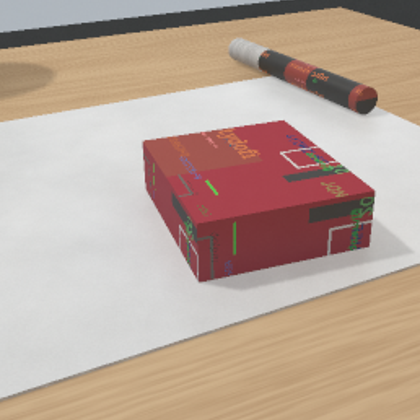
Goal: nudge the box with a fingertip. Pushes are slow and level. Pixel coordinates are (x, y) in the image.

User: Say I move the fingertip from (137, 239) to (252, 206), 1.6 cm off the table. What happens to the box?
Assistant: It slides, and turns counterclockwise by about 25° (seen from above).
